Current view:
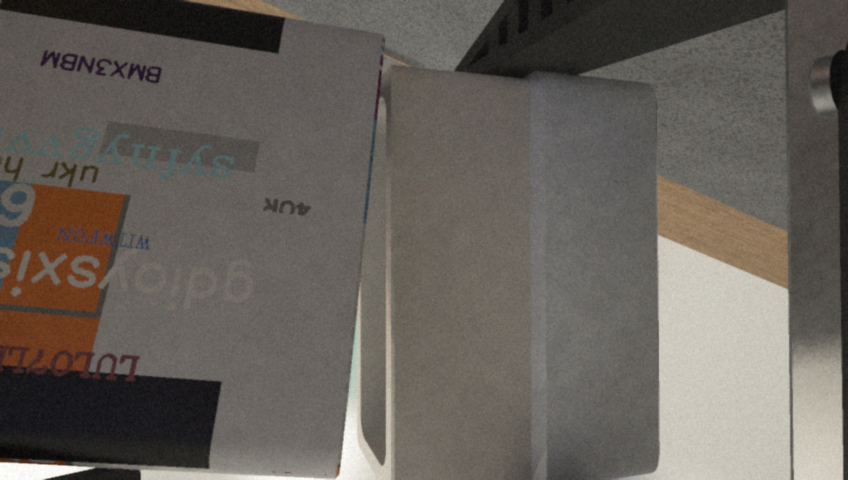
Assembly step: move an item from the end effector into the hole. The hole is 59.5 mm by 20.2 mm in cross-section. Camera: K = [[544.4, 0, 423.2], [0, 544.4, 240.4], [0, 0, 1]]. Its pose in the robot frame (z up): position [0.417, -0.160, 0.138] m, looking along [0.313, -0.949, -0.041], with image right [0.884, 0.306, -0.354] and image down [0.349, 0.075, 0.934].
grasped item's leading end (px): (361, 245)
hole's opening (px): (372, 278)
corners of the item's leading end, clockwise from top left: (386, 27), (339, 479), (336, 462), (375, 98)
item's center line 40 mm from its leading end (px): (49, 210)
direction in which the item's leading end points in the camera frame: [0.98, 0.11, 0.14]
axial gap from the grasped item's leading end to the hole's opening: 5 mm
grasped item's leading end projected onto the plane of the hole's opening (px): (399, 245)
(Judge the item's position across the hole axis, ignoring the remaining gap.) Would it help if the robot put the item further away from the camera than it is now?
Yes
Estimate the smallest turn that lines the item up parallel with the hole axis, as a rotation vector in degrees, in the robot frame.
[-3, 6, -9]
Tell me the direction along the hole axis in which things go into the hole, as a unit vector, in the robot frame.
[0.94, 0.00, -0.35]
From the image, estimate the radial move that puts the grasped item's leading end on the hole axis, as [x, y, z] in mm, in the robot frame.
[2.5, -17.5, 6.7]
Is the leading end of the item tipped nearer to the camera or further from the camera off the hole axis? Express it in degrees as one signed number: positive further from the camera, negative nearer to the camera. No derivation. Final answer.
-9
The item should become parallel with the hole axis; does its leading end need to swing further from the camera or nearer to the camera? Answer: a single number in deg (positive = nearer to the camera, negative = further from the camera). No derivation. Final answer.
-9
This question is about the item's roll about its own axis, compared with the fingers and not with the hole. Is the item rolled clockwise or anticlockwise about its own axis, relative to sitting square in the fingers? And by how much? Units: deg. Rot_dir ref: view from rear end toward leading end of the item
anticlockwise, 2°
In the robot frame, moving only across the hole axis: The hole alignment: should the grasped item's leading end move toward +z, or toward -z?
+z
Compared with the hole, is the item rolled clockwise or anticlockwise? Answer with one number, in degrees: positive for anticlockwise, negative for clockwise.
15
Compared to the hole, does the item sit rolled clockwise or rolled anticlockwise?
anticlockwise
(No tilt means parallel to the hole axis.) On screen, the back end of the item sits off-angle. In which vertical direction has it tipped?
Up
